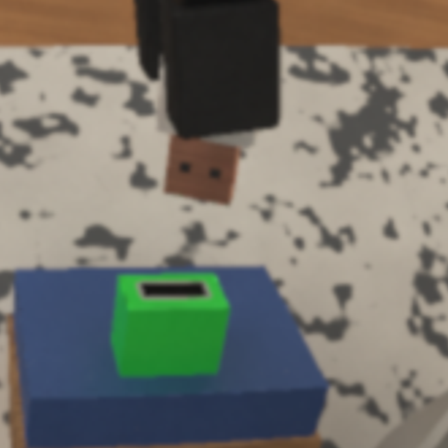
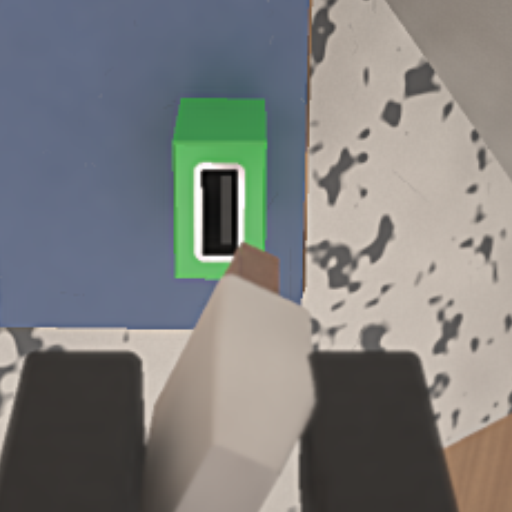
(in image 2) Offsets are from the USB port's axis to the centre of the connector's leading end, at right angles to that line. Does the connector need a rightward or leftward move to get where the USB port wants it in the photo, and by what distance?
Leftward, 2.4 mm
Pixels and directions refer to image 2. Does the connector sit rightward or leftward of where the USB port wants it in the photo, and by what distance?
Rightward, 2.4 mm
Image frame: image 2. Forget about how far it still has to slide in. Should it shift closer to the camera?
No
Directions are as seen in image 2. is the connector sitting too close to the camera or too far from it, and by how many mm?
too close to the camera, 1.4 mm
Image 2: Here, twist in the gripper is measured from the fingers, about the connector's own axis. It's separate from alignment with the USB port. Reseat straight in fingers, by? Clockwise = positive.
-25°
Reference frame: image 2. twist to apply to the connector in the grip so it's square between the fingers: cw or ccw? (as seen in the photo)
ccw
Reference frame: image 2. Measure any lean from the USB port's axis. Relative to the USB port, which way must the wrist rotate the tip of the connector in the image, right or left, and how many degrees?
Left, 2 degrees
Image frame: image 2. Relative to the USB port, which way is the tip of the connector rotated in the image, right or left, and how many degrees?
Right, 2 degrees
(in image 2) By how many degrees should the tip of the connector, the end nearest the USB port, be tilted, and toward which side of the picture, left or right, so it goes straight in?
2° to the left
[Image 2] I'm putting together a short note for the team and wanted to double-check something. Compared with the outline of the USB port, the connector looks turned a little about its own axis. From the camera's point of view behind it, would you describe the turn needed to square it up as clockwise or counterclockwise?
Counterclockwise
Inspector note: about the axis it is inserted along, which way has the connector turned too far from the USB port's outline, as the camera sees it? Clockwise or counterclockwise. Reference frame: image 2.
clockwise
